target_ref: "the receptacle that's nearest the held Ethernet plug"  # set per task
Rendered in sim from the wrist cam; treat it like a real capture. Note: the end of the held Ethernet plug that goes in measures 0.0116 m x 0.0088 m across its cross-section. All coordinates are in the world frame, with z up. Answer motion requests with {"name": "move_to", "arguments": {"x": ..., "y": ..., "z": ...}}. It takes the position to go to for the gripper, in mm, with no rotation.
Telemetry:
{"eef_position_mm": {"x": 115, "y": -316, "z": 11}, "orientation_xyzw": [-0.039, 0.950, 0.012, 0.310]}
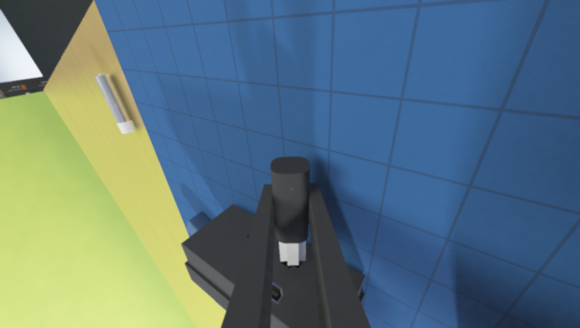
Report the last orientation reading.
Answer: [-0.039, 0.950, 0.012, 0.310]
